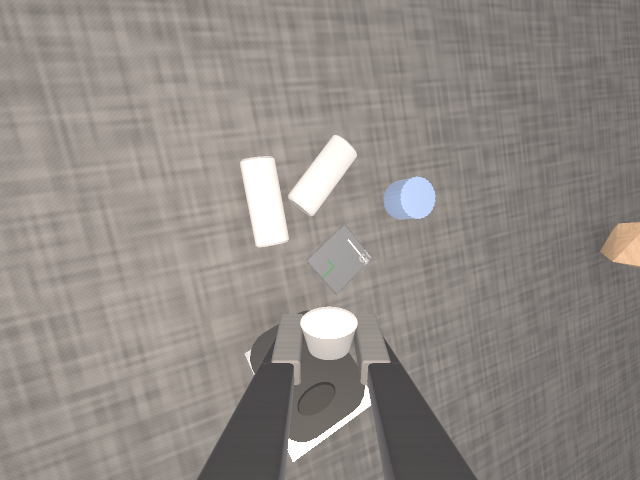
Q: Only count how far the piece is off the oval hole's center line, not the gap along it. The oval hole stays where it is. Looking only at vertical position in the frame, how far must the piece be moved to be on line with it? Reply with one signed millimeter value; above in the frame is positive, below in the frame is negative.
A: -19.1 mm
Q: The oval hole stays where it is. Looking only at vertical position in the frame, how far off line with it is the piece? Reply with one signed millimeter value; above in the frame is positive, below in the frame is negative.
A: +19.1 mm
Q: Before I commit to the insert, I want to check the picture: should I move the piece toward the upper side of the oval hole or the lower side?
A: Move it toward the lower side in the picture.
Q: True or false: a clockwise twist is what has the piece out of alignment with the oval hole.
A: True
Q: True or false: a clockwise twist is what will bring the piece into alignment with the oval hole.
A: False
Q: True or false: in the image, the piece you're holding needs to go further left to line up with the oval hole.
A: True
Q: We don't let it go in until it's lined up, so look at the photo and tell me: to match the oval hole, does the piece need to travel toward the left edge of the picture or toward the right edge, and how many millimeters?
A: Toward the left edge, 5.5 mm
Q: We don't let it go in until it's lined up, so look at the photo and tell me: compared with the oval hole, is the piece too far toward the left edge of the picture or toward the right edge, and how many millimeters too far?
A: Toward the right edge, 5.5 mm
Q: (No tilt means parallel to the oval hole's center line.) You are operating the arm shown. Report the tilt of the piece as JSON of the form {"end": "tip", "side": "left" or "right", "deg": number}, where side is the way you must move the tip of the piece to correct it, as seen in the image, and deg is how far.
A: {"end": "tip", "side": "left", "deg": 2}
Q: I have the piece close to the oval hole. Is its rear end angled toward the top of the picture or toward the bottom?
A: Bottom
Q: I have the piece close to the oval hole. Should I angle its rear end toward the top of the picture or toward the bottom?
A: Top
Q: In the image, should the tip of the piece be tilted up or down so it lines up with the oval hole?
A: down
